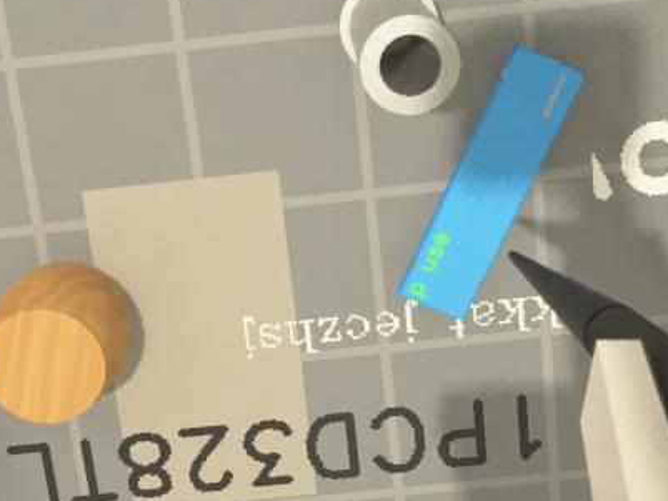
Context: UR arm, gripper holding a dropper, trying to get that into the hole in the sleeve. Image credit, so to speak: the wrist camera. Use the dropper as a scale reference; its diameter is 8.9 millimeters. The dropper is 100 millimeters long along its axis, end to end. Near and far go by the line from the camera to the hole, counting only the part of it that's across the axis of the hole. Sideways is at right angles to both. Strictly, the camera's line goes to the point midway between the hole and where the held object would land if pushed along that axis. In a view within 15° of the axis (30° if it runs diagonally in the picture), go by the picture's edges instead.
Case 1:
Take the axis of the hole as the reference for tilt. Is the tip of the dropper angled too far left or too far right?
Too far left
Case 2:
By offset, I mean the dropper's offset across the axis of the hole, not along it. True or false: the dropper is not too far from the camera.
False
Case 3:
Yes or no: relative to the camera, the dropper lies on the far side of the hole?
Yes
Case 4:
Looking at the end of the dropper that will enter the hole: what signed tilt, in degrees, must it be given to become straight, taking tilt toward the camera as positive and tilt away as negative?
2.5°
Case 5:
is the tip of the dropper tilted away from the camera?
yes
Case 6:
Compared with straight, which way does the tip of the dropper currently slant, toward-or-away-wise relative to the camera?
Away from the camera
